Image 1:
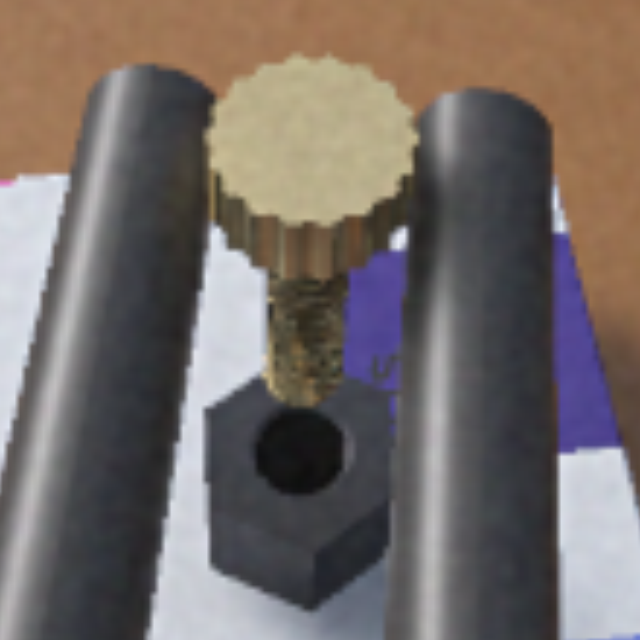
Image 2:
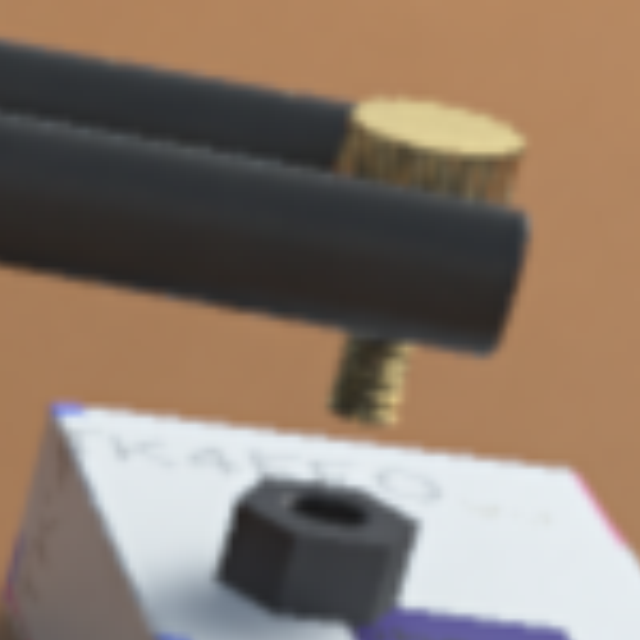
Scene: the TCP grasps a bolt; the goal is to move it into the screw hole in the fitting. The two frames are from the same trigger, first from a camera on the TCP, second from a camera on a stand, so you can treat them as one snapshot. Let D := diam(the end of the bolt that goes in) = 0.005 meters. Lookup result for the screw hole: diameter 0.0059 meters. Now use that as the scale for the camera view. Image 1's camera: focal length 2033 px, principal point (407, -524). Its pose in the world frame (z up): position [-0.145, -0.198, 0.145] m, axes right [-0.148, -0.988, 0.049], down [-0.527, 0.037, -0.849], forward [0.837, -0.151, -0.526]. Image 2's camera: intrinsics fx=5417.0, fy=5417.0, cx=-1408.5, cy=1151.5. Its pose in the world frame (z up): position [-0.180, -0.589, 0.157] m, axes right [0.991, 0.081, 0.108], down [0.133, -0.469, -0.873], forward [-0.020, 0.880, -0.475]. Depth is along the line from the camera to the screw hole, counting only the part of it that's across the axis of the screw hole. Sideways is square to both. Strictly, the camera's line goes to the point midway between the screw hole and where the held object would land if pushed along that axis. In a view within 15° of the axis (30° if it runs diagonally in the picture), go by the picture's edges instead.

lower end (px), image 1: (303, 372)
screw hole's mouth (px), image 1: (301, 448)
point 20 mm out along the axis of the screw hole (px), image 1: (309, 244)
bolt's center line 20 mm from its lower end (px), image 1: (311, 156)
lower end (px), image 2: (358, 413)
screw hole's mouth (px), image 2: (328, 509)
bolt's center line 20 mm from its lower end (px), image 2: (432, 148)
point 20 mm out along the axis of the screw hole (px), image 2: (401, 249)
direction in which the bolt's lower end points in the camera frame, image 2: [-0.11, 0.87, 0.47]
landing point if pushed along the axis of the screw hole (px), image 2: (331, 510)
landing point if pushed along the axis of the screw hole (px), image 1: (301, 444)
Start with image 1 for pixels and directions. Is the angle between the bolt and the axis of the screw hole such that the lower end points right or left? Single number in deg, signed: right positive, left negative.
0.0
